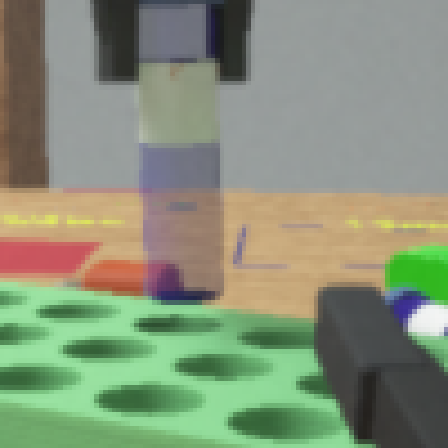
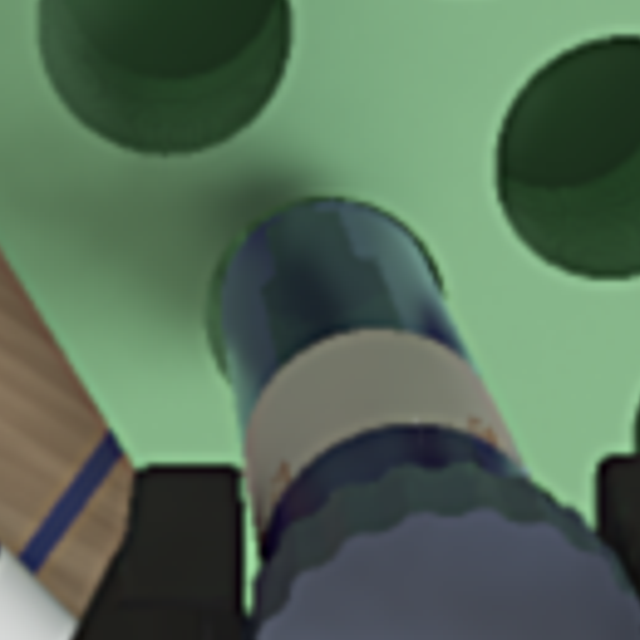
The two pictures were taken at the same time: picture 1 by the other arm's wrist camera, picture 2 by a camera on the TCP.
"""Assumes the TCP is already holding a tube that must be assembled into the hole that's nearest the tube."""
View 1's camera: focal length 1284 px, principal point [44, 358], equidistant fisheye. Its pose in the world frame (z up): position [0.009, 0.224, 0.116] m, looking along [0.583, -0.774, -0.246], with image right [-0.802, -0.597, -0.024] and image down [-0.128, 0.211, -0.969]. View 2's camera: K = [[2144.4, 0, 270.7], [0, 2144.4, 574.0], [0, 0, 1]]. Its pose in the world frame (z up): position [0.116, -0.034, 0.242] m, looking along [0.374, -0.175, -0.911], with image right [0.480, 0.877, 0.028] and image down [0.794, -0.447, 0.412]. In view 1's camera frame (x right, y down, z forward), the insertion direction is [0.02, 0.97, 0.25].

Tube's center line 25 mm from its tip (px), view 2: [353, 390]
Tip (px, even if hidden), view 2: [326, 302]
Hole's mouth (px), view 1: [176, 324]
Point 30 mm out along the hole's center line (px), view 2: [343, 423]
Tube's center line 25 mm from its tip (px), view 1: [181, 200]
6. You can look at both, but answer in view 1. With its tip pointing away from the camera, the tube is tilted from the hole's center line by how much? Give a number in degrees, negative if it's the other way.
1
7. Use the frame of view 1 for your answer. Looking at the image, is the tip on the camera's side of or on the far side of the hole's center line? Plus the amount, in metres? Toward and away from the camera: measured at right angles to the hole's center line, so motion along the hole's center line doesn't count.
0.0030 m to the camera's side
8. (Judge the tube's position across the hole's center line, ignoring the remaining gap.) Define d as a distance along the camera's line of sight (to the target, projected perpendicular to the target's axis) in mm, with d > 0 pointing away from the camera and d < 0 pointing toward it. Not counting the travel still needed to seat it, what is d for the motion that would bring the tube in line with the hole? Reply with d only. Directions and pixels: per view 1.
3.0
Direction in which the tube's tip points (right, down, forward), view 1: [0.06, 0.96, 0.27]
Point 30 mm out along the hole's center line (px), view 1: [175, 209]
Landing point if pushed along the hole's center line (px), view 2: [322, 278]
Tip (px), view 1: [184, 297]
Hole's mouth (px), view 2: [325, 316]
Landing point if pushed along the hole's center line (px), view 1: [184, 326]
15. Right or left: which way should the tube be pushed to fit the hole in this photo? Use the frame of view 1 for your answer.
It should be pushed to the left.
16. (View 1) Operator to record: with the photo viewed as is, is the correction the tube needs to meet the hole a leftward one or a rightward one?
Leftward
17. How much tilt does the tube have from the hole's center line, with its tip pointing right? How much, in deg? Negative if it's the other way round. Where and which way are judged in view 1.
2
